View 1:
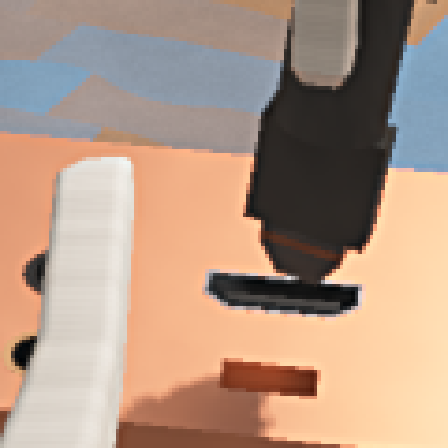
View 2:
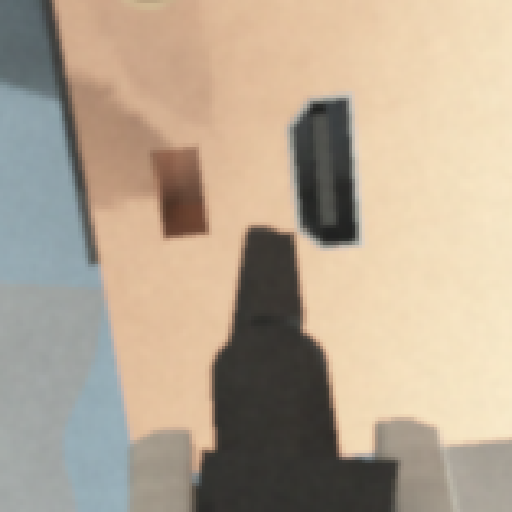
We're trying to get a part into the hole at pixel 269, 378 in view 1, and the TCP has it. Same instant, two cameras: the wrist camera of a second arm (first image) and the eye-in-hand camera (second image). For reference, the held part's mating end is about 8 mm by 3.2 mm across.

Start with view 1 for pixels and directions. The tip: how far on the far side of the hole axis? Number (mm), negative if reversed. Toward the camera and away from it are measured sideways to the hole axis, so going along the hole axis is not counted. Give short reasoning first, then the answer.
View 1: tip at (298, 274), hole at (269, 378)
View 2: tip at (256, 244), hole at (180, 193)
Let g be the gap along the axis, d the offset away from view 1's camera, and s the offset to the right in view 1
s ≈ 2.1 mm
In view 1 it looks 9.8 mm out along the axis: 0.77 g + 0.63 d = 9.8
In view 2 it looks 6.5 mm across the axis (right is positive): 0.99 d + 0.16 s = 6.5
Solving: g = 7.6 mm, d = 6.2 mm
Final answer: +6.2

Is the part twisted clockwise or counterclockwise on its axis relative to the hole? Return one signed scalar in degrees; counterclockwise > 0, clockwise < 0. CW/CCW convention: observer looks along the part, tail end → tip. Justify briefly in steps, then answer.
Across its tip, its midline runs from (278, 267) to (319, 281)
Matched to the hole, that would run from (277, 270) to (320, 278)
So it's rolled about 13° clockwise
Final answer: -13

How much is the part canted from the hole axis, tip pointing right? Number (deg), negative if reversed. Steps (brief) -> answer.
Tip at (298, 274)
10 mm back along its center line: (316, 187)
If it were straight, that would be at (304, 185)
The difference has a component of 11.9 px right
At about 11.1 px/mm, that's 11.9 / 11.1 = 1.1 mm
Its tail end leans asin(1.1 / 10) = 6° that way, so its tip points left
Final answer: -6

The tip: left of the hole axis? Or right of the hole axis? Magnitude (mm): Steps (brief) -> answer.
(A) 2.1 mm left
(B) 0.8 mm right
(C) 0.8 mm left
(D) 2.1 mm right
Tip at (298, 274), hole at (269, 378)
Gap along the axis ≈ 7.6 mm
Pushed straight in, it lands at (294, 338)
Its miss has a component of 22.7 px right
Scale that way ≈ 10.68 px/mm
Offset = 22.7 / 10.68 = 2.1 mm
Final answer: D

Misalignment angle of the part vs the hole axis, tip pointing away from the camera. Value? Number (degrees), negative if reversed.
0

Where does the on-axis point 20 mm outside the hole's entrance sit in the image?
(279, 201)

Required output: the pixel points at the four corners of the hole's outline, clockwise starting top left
(223, 359), (319, 369), (316, 398), (217, 388)

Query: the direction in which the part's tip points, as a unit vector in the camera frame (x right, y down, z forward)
[-0.11, 0.81, 0.57]

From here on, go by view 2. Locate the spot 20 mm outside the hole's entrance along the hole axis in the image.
(183, 312)

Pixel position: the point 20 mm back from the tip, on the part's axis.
(271, 394)

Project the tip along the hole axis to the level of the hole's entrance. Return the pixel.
(252, 201)
